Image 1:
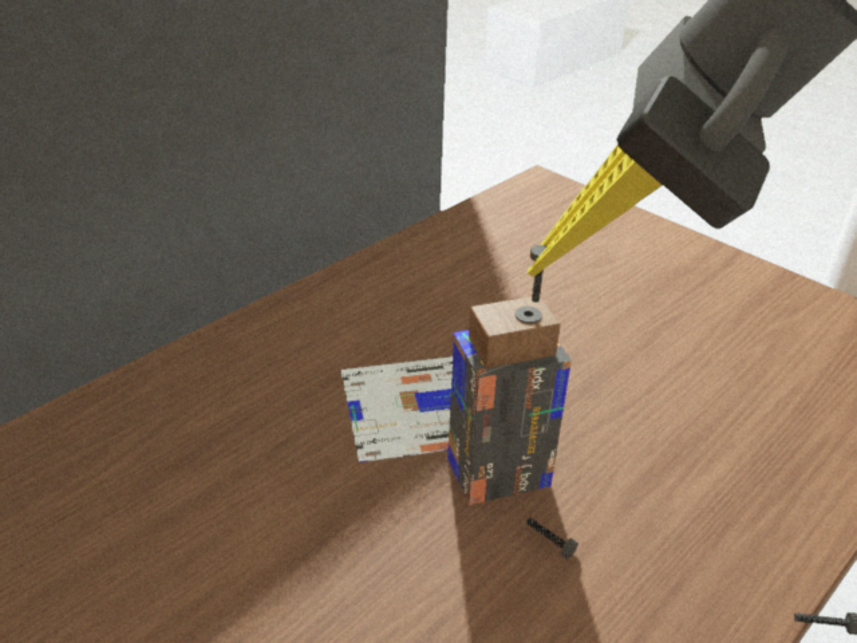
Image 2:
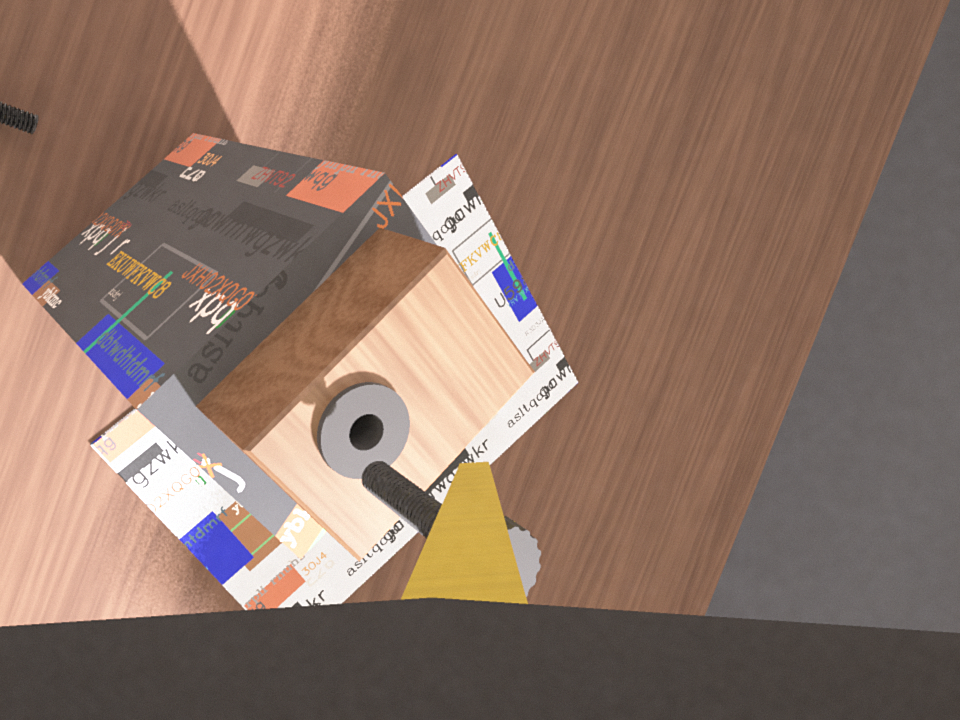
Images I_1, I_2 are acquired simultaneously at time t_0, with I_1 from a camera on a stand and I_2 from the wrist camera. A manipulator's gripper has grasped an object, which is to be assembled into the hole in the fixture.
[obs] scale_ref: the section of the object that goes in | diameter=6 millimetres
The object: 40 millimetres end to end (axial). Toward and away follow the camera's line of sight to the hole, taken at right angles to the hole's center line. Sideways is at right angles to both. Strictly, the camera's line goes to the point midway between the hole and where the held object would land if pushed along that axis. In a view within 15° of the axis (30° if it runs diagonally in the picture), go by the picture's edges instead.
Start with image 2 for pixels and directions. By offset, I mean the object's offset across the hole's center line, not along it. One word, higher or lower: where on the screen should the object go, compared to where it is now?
higher
